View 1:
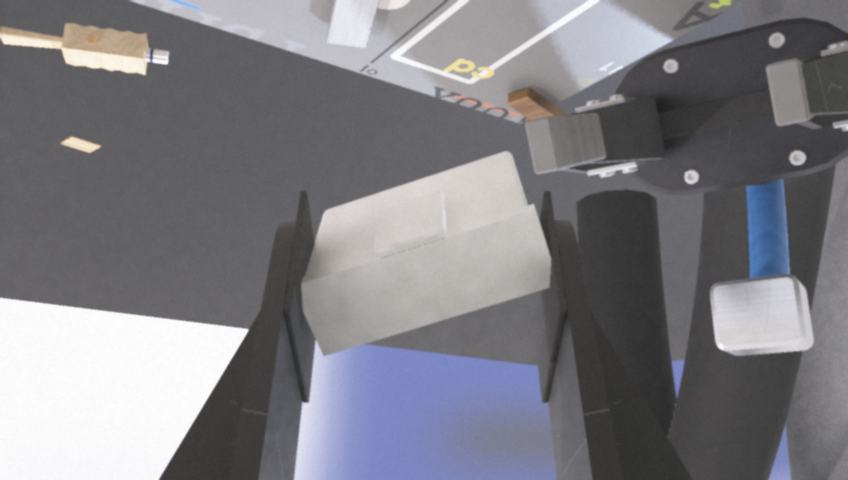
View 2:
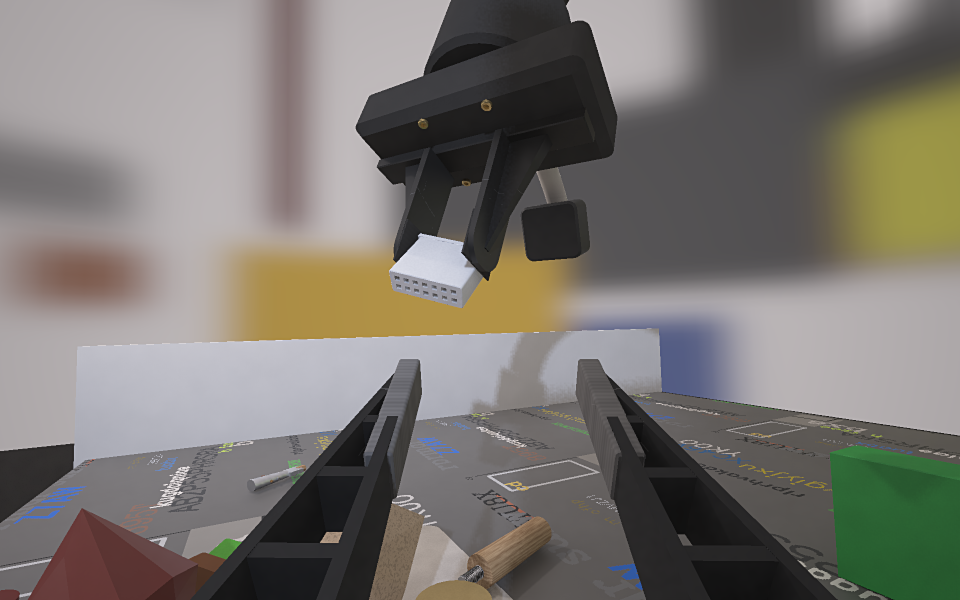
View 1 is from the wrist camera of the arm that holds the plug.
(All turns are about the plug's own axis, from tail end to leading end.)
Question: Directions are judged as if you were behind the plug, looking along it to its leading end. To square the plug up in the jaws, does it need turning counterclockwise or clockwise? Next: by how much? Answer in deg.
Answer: 19 degrees clockwise
